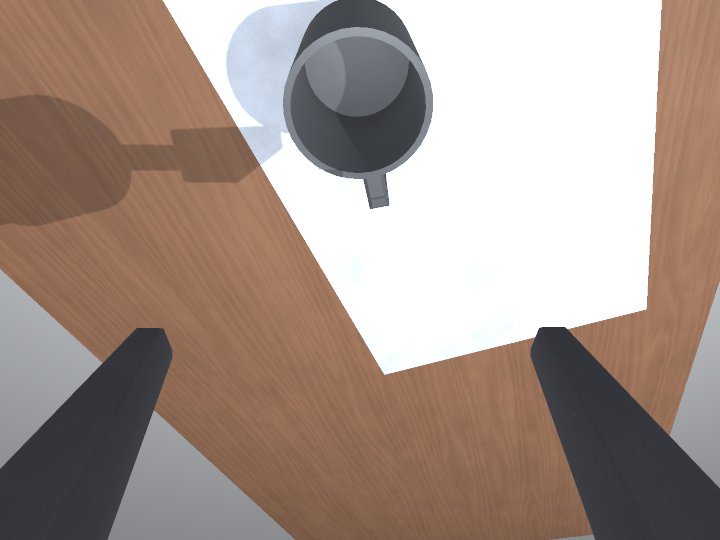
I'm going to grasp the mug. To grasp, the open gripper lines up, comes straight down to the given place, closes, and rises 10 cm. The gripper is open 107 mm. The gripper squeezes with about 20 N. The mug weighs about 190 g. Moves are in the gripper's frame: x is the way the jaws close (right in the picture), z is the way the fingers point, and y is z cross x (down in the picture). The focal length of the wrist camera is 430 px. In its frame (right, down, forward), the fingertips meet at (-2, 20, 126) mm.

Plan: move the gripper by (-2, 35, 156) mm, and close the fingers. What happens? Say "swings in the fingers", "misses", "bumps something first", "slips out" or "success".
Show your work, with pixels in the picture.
Open fingertips: (262, 185) and (434, 186)
Their height above the table: 51 mm
Way in: clear.
The fingers overlap it by 21 mm from their tips.
Width at the pads: 11 mm
Once gripped, the pads press on it head-on.
Weight: about 190 g
Center of mass: (359, 92), 52 mm horizontally from the middle of where it's gripped
The pads can hold that.
Answer: success
